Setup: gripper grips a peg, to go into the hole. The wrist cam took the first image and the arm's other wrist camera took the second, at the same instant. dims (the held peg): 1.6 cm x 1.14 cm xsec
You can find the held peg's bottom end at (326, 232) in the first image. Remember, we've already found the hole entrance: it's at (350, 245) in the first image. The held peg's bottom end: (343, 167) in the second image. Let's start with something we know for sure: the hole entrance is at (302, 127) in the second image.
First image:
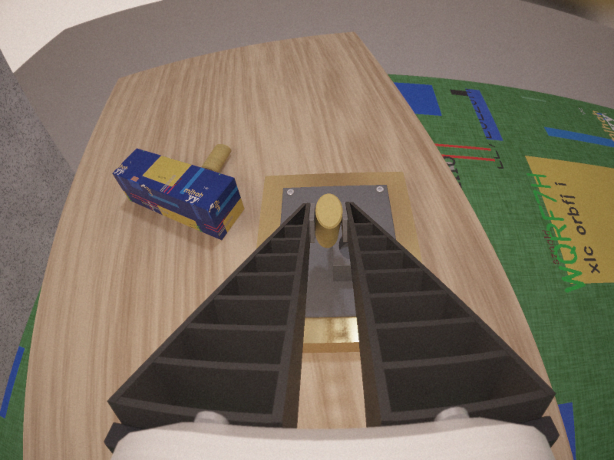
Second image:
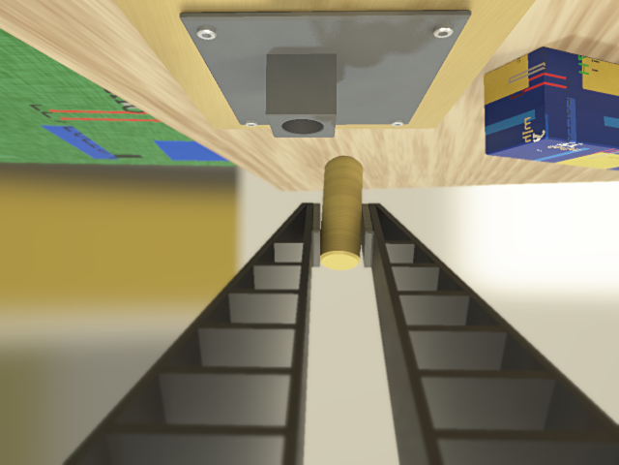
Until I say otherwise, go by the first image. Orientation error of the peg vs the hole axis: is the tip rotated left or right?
Left

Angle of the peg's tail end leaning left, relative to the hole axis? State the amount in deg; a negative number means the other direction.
-4

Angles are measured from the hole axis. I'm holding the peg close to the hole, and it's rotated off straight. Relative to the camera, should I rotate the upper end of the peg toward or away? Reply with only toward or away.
away
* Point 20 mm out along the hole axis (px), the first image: (352, 222)
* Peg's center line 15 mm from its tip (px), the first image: (328, 222)
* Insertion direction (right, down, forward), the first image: [0.07, 0.58, 0.81]
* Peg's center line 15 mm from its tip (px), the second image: (341, 214)
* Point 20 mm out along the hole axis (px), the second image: (302, 193)
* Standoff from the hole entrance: 12.2 mm
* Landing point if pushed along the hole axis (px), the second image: (343, 127)
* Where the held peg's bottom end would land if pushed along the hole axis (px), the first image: (327, 246)
